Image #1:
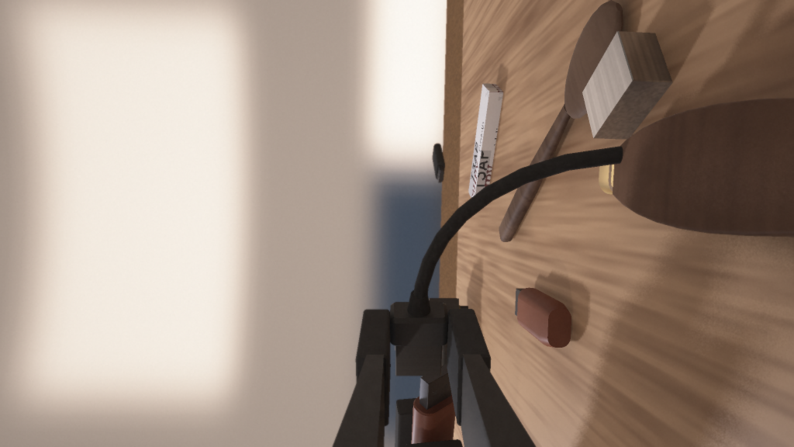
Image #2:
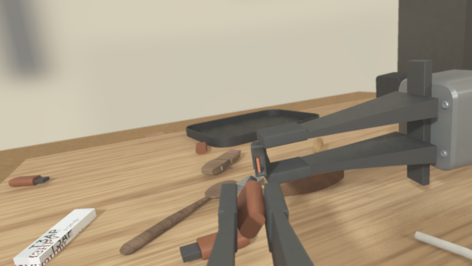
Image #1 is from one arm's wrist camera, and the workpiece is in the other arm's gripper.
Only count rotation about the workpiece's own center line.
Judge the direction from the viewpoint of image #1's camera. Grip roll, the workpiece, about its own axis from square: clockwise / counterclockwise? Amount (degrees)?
30° counterclockwise
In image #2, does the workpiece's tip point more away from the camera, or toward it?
Away
